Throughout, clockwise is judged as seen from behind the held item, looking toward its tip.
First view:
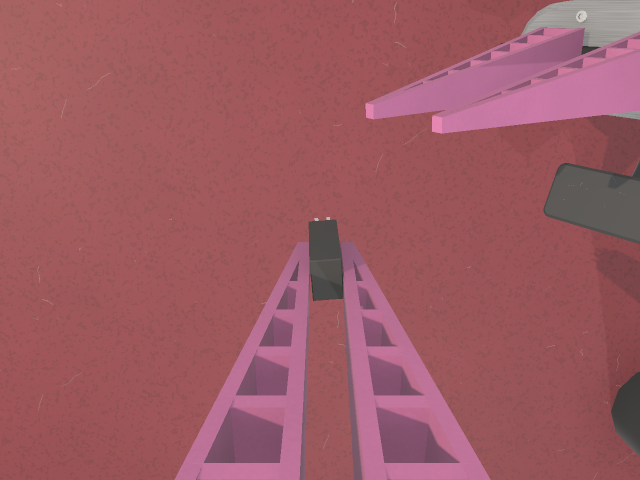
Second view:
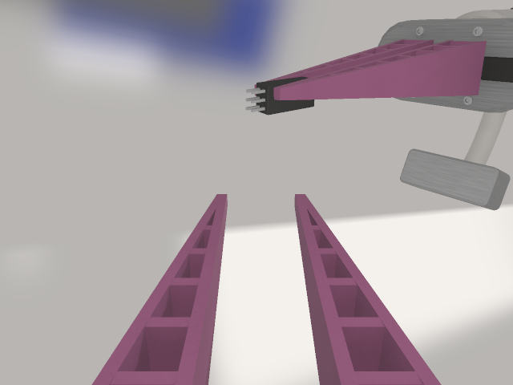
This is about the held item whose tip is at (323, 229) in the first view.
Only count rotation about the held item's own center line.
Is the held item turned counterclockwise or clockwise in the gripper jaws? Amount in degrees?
counterclockwise, 4°
